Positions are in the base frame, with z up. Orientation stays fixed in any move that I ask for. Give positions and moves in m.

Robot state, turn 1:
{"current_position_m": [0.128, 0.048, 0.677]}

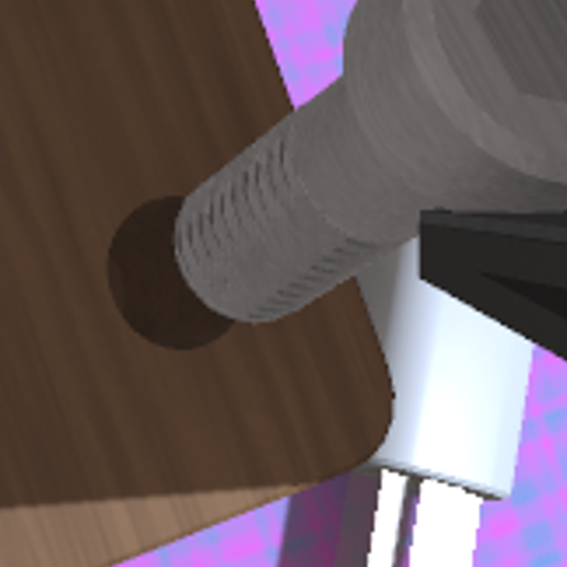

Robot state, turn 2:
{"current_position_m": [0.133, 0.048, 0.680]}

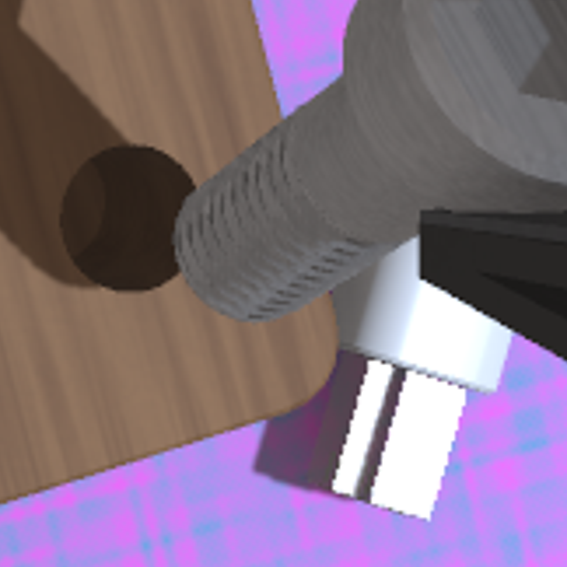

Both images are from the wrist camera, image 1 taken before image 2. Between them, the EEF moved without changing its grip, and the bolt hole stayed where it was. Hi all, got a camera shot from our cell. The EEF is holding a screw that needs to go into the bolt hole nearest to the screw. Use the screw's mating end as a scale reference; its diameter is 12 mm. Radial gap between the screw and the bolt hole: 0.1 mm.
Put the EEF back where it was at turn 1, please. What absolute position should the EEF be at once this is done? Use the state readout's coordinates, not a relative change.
[0.128, 0.048, 0.677]
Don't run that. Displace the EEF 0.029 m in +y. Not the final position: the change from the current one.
[0.000, 0.029, 0.000]
